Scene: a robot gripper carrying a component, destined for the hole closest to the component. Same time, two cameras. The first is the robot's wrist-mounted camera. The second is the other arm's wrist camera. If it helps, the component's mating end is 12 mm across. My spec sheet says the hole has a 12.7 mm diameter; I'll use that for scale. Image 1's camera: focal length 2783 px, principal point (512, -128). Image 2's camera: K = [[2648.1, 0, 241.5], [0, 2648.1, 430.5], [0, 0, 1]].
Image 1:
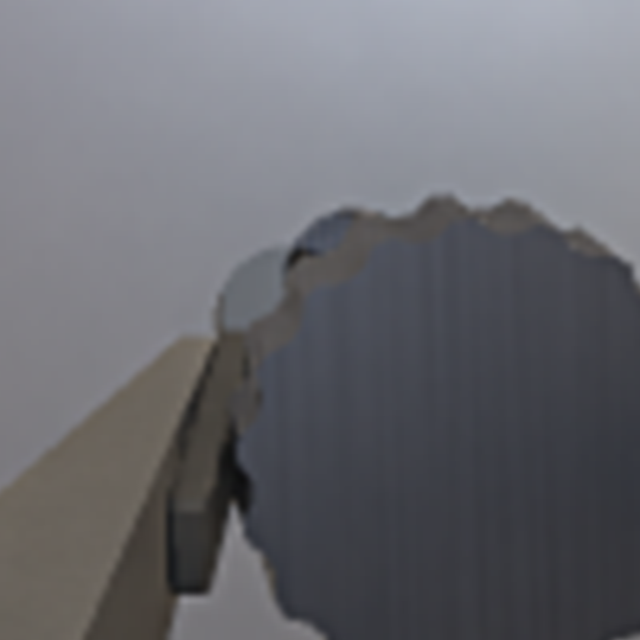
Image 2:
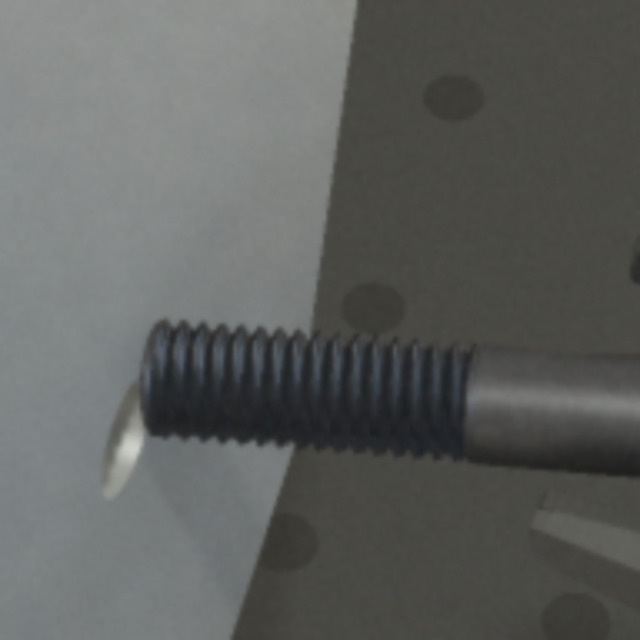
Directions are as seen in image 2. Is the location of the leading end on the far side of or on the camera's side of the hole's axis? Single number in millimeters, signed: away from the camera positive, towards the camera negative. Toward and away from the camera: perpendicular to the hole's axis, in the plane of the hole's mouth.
-1
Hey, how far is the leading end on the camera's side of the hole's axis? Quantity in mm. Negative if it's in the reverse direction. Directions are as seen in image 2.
1
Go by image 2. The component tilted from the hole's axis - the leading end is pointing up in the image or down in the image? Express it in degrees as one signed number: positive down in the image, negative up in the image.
11.6
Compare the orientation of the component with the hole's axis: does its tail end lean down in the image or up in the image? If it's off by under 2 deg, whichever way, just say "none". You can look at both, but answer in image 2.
up
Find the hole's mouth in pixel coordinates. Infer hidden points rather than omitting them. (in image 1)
(292, 321)
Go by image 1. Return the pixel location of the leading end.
(353, 278)
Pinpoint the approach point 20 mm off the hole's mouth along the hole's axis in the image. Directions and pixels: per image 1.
(273, 400)
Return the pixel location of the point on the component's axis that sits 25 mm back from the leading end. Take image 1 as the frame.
(394, 336)
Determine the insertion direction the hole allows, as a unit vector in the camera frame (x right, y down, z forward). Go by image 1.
[-0.01, -0.14, 0.99]
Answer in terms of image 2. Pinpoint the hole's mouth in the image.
(126, 437)
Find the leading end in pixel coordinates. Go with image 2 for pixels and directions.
(154, 378)
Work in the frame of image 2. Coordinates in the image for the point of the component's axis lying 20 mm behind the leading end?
(355, 394)
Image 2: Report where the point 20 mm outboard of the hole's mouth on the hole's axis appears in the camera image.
(317, 495)
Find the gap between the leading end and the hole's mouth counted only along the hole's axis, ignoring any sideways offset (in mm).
1
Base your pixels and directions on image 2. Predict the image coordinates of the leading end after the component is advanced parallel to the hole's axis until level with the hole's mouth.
(143, 374)
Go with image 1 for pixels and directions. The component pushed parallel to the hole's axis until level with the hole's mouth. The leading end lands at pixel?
(354, 274)
